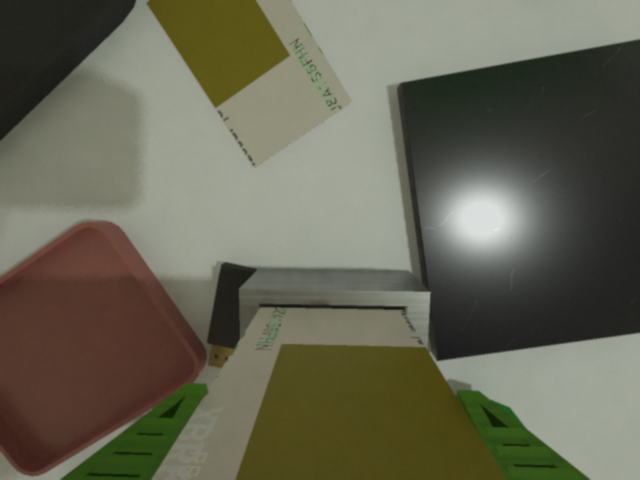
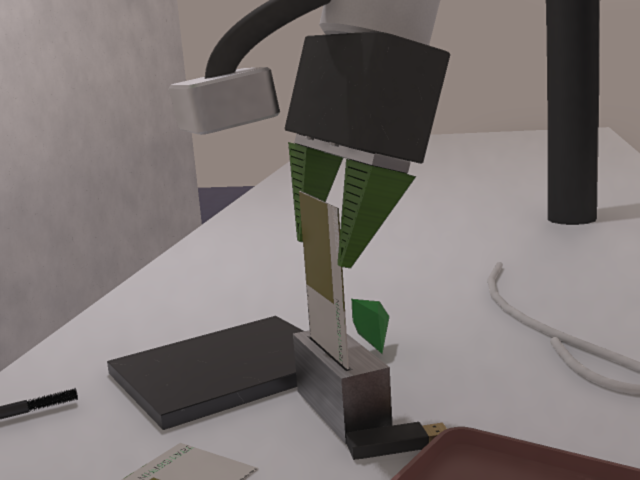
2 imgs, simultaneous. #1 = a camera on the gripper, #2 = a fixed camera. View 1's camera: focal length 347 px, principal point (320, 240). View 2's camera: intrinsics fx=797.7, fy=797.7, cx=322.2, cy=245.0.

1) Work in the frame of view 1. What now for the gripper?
It's lined up and straight, so push it straight in.
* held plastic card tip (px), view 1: (331, 309)
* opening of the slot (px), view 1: (331, 309)
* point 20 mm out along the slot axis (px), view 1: (331, 330)
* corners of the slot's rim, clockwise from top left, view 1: (258, 305), (405, 307), (405, 314), (259, 311)
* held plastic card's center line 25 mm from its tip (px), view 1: (331, 336)
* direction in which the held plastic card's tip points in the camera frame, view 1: [0.04, -0.13, 0.99]
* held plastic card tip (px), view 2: (328, 351)
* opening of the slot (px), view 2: (328, 352)
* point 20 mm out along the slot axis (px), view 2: (326, 317)
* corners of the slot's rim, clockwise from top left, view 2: (308, 336), (312, 335), (351, 369), (346, 370)
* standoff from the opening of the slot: 0.2 mm
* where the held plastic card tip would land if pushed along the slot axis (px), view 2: (328, 352)
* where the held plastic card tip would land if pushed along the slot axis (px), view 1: (331, 309)

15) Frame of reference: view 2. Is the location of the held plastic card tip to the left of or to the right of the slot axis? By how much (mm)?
0.0 mm
